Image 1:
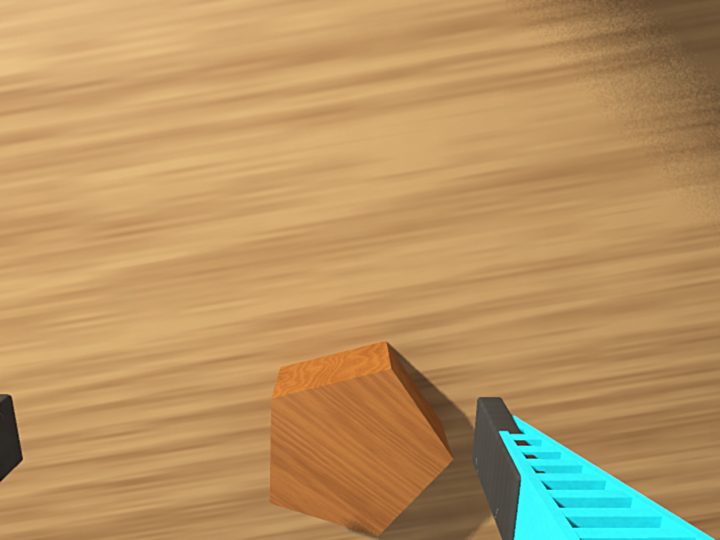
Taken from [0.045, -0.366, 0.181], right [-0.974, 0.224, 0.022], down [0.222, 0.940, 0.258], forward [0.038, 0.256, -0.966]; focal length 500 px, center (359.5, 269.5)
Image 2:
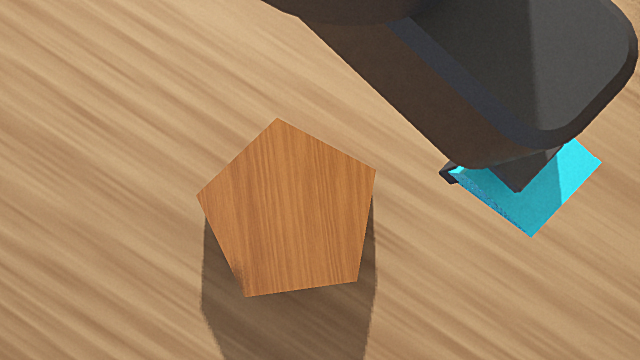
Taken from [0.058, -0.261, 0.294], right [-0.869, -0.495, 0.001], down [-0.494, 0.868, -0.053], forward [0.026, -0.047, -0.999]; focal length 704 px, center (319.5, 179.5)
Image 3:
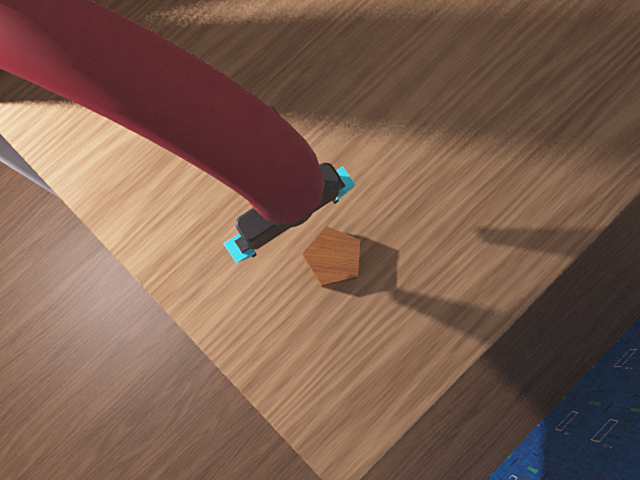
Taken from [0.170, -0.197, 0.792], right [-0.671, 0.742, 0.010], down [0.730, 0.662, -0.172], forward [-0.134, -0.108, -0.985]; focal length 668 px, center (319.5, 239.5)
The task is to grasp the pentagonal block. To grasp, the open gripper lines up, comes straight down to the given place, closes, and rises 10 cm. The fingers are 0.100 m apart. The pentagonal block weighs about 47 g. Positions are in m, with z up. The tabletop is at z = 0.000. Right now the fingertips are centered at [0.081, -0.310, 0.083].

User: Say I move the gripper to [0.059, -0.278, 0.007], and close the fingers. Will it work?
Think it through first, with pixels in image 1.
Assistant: Open fingertips: [232, 375] and [493, 377]
Their height above the table: 0.007 m
Way in: clear.
The fingers overlap it by 0.017 m from their tips.
Width at the pads: 0.052 m
Once gripped, the pads press on it about 20° from head-on.
Weight: about 47 g
Center of mass: [352, 436], 0.024 m horizontally from the middle of where it's gripped
The pads can hold that.
Answer: Yes.

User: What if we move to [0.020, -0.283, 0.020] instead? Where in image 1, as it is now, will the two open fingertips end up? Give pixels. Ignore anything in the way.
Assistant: [329, 355] and [611, 357]

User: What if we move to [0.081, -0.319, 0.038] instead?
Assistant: [103, 318] and [433, 321]
